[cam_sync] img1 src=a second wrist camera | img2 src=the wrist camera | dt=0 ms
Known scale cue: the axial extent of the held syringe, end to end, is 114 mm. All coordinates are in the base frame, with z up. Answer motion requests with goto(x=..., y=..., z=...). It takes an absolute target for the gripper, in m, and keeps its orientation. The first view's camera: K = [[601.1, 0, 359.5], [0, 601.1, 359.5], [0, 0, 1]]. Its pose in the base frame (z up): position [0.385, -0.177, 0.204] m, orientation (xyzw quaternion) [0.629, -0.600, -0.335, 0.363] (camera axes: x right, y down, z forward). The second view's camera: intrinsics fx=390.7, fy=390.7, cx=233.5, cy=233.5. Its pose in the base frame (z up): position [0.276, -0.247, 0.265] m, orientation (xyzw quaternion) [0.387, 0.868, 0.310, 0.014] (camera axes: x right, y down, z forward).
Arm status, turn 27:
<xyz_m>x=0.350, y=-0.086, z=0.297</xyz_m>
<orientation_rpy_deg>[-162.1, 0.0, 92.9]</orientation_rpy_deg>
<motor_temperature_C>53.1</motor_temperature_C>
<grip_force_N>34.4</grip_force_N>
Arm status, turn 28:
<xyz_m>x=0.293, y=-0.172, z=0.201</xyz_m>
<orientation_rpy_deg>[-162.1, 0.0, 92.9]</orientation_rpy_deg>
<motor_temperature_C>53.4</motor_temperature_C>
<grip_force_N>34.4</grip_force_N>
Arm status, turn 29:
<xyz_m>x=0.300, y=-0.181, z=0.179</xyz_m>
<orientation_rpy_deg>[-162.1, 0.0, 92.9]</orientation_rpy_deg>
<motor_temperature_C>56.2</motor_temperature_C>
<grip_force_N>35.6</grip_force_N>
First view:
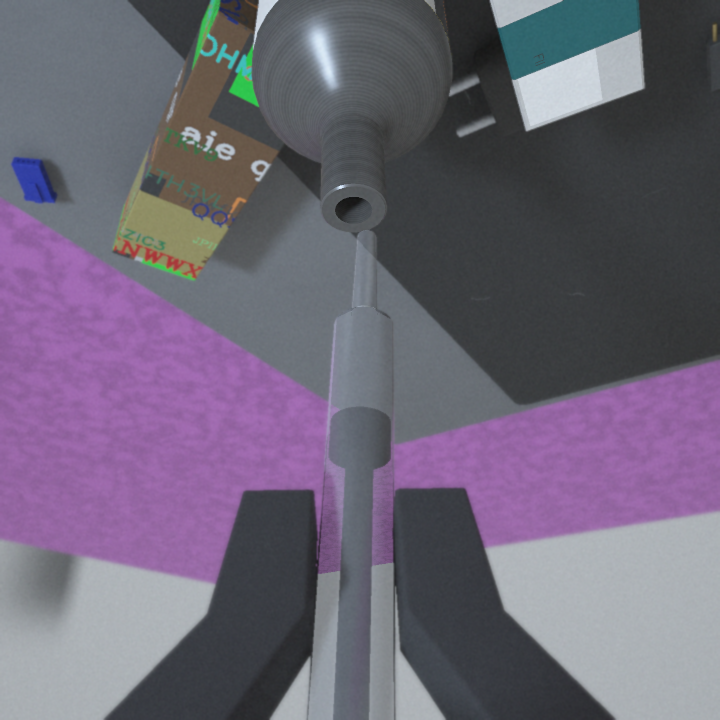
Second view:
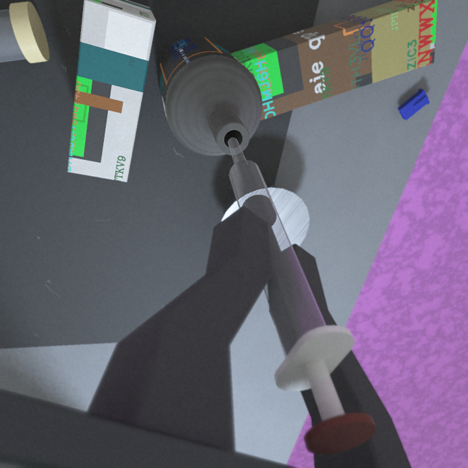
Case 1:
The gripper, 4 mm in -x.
goto(x=0.296, y=-0.181, z=0.179)
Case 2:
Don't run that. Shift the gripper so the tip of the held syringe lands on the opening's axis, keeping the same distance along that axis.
goto(x=0.300, y=-0.178, z=0.179)
